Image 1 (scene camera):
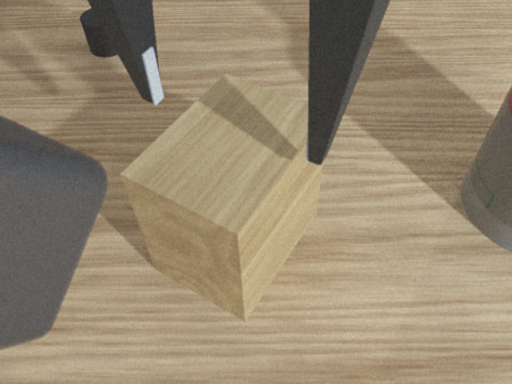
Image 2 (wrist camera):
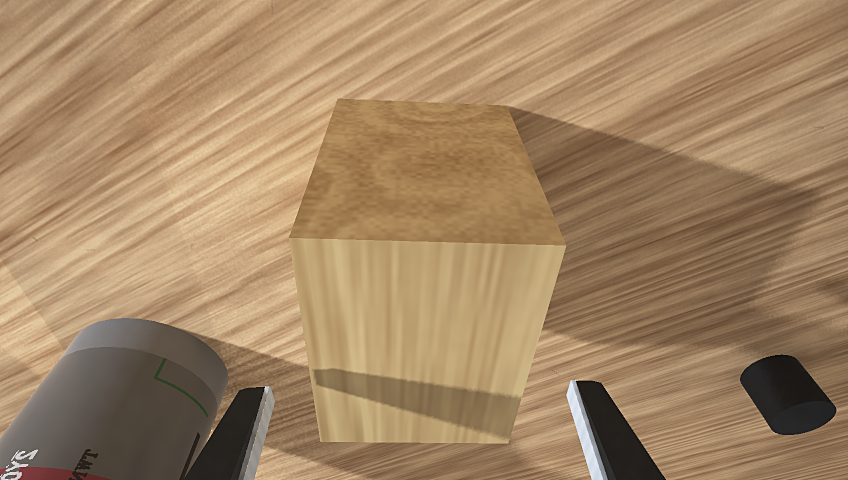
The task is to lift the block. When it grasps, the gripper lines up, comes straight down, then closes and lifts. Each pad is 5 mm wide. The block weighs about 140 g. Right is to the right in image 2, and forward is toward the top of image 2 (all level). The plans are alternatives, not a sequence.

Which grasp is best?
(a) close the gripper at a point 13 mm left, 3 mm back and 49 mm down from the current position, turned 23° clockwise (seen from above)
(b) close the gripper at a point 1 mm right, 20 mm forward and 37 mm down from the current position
(b)
